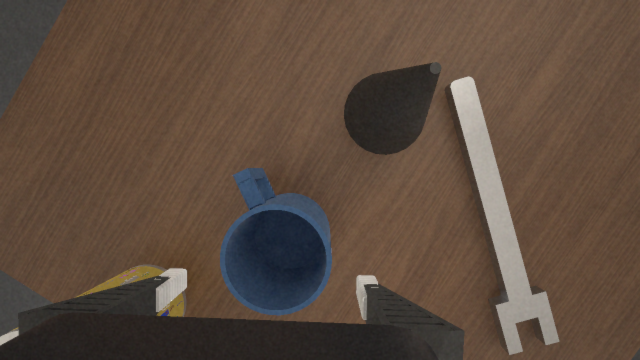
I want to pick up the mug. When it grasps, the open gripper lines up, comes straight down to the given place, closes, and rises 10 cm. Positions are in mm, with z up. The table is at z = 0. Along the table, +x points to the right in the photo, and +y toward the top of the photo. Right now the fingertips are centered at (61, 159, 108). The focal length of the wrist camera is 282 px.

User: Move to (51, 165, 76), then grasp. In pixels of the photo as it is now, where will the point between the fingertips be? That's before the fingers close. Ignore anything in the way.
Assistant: (266, 254)

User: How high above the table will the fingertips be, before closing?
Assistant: 76 mm

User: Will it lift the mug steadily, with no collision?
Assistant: Yes.
